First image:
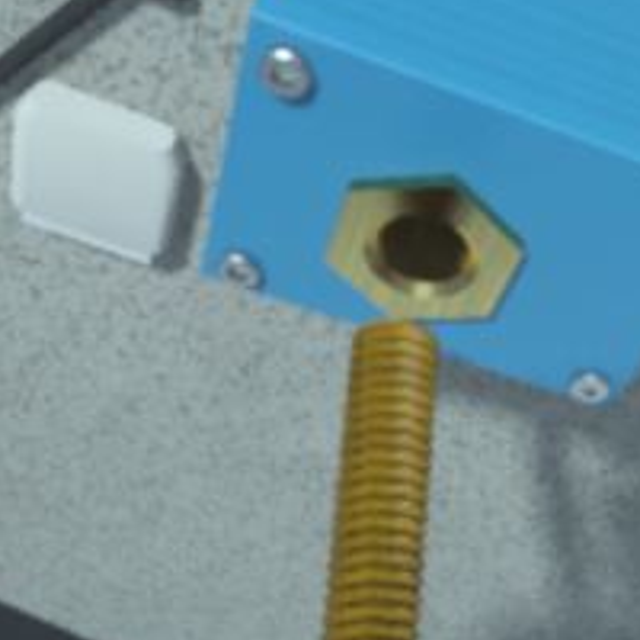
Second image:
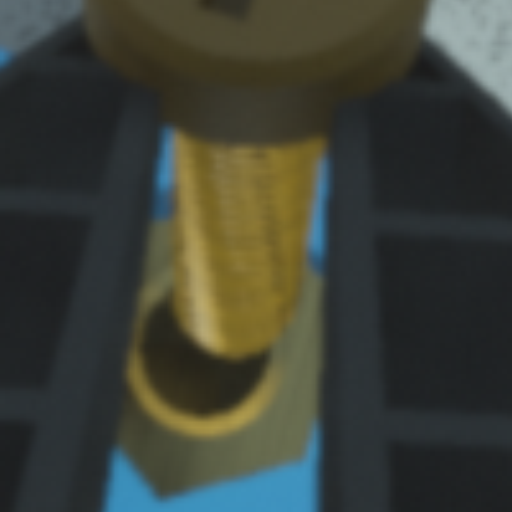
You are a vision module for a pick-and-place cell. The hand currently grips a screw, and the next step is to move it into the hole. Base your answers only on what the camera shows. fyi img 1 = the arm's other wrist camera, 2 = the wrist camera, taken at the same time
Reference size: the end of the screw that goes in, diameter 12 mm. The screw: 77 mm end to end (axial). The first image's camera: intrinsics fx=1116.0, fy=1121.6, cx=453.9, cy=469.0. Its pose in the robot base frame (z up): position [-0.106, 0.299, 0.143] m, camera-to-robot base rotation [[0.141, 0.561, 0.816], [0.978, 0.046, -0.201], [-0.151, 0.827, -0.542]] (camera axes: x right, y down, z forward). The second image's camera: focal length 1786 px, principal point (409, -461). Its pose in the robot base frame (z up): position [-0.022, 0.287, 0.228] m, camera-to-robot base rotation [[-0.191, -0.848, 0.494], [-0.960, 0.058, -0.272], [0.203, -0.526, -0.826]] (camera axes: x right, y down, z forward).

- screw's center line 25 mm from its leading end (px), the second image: (244, 197)
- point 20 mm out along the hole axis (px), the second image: (232, 308)
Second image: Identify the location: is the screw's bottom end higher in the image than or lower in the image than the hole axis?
higher
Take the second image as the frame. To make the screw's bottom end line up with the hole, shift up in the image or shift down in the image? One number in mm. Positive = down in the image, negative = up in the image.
+3
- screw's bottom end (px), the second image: (237, 291)
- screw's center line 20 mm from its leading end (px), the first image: (384, 476)
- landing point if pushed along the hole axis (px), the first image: (412, 269)
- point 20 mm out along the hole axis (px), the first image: (394, 371)
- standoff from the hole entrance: 13 mm
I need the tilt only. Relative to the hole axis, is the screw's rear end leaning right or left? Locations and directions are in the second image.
left
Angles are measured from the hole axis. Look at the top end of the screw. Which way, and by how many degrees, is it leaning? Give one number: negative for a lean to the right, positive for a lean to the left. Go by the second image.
+6°
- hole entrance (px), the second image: (208, 343)
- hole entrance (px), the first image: (421, 257)
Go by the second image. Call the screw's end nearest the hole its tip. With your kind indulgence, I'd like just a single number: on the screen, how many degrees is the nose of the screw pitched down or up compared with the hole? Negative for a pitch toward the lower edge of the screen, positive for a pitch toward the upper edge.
-7°
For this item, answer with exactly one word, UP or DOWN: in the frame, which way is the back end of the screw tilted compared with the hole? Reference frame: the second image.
UP
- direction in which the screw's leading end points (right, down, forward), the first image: [0.05, -0.90, 0.44]
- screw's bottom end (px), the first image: (395, 340)
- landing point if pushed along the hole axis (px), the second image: (221, 313)
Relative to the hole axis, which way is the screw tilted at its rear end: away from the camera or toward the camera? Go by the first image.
away
